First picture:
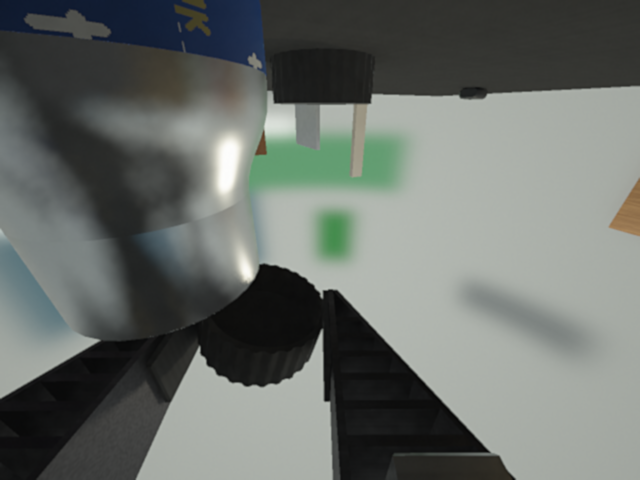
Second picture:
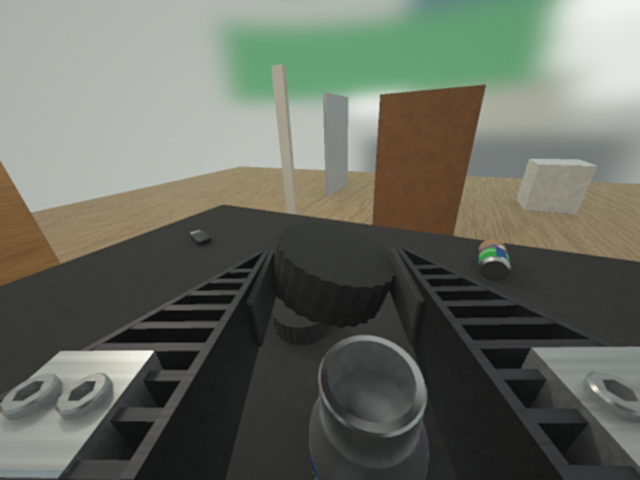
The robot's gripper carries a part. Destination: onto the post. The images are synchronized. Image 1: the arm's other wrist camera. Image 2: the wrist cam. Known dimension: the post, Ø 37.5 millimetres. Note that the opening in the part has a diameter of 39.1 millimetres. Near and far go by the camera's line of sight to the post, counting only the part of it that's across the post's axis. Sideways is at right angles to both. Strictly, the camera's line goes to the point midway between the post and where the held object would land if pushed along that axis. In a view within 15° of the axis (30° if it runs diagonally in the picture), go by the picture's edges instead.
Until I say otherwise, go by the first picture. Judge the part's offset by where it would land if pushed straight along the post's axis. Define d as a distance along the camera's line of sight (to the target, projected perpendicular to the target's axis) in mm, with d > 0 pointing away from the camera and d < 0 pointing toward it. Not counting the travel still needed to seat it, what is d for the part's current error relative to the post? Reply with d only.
11.9
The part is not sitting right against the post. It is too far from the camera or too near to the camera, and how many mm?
Too far from the camera, by 11.9 mm.
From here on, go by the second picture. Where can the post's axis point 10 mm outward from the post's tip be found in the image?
(372, 355)
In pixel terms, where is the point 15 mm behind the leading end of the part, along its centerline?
(337, 250)
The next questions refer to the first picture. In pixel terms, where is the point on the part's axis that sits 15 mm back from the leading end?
(261, 328)
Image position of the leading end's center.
(267, 299)
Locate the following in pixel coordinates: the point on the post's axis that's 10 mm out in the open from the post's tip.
(187, 306)
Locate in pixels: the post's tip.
(176, 274)
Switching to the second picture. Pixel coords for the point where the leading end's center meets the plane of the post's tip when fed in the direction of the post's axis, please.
(328, 332)
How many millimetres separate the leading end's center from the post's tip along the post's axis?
25.6 mm
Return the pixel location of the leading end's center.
(327, 283)
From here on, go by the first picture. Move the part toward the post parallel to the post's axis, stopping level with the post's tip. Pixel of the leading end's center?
(259, 234)
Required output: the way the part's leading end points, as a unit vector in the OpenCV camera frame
[0.27, -0.85, -0.44]
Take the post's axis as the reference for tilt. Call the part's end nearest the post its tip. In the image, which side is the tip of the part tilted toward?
Right
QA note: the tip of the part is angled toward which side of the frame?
Right
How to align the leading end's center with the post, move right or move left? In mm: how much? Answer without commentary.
Left, 21.8 mm
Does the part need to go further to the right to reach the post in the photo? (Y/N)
N
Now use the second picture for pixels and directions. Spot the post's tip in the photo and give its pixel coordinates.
(370, 375)
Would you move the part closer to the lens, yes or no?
Yes
